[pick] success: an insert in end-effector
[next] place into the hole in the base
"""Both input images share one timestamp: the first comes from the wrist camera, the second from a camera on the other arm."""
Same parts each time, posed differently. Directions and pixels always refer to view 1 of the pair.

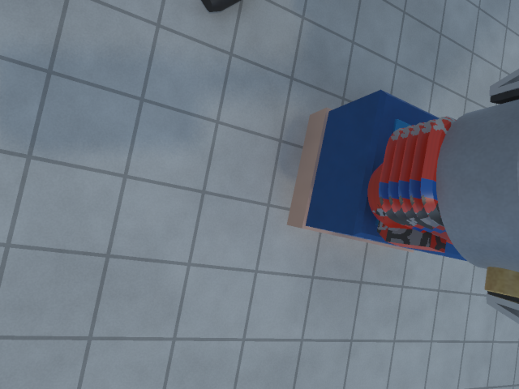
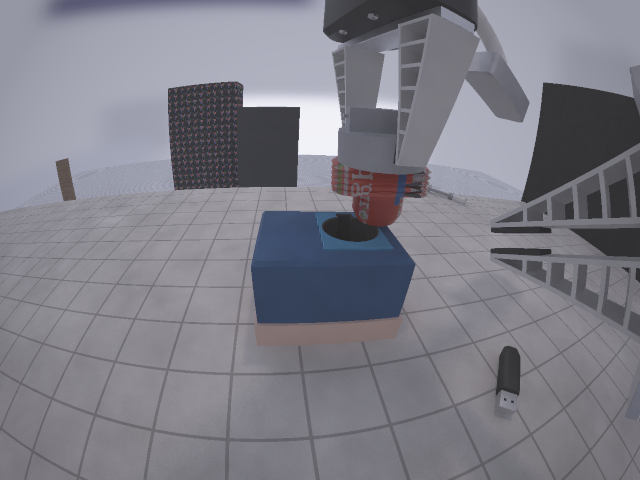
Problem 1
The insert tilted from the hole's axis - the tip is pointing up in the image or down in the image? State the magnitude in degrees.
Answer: down, 2°
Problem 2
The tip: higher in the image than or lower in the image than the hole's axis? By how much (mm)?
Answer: lower, 5.3 mm
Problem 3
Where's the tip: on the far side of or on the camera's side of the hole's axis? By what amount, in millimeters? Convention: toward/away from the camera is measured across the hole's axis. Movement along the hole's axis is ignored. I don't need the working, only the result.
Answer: camera's side, 20.6 mm
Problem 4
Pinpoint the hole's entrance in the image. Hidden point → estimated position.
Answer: (418, 181)
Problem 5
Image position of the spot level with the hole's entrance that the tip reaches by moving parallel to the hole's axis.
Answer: (383, 193)

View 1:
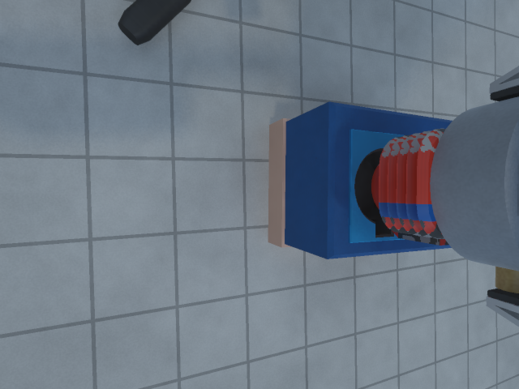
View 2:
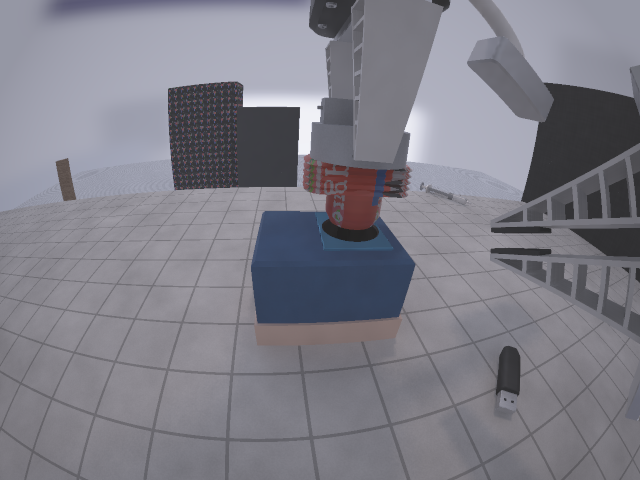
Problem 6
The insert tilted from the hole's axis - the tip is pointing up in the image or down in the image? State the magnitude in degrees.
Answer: 0°
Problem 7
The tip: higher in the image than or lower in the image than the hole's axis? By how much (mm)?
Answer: 0.0 mm
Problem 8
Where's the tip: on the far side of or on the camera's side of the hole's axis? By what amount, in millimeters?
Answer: 0.0 mm
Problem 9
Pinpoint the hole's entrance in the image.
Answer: (385, 186)
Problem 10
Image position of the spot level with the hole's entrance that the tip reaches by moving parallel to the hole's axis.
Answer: (385, 186)

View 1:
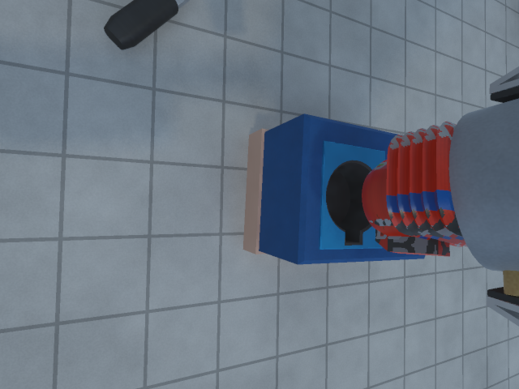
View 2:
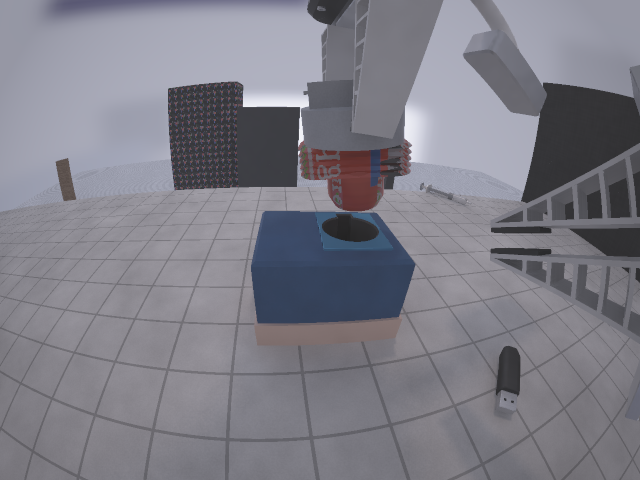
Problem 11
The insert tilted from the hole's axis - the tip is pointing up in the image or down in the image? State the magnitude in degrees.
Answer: down, 5°
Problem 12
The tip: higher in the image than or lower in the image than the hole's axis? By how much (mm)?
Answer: lower, 1.4 mm
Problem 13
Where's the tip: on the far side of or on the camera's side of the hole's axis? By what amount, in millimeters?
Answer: camera's side, 1.9 mm
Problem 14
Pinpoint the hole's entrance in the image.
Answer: (355, 197)
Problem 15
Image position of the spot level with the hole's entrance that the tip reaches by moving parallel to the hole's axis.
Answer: (352, 200)

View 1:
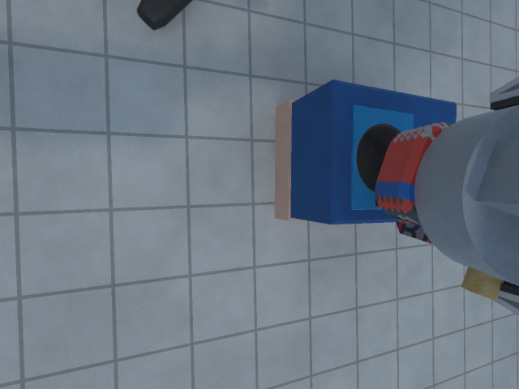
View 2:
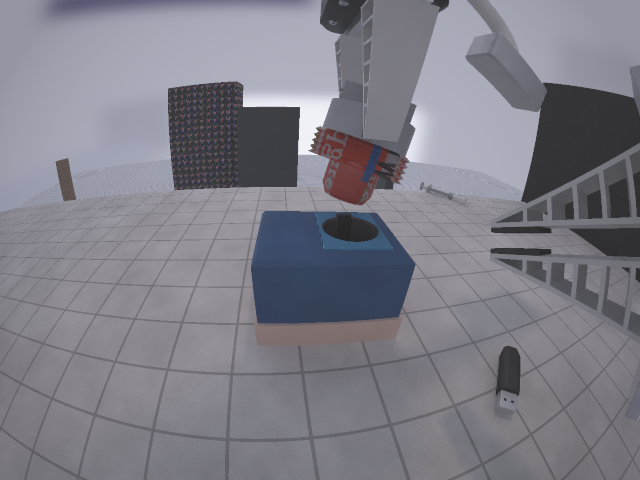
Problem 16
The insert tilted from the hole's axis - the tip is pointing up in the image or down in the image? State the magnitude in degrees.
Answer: up, 2°
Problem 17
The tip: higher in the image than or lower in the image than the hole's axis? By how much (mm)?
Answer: lower, 14.0 mm
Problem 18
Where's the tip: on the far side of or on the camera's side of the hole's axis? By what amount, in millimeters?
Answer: far side, 1.5 mm
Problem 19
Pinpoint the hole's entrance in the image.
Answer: (385, 159)
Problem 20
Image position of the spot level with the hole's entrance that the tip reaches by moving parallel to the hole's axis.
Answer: (388, 188)
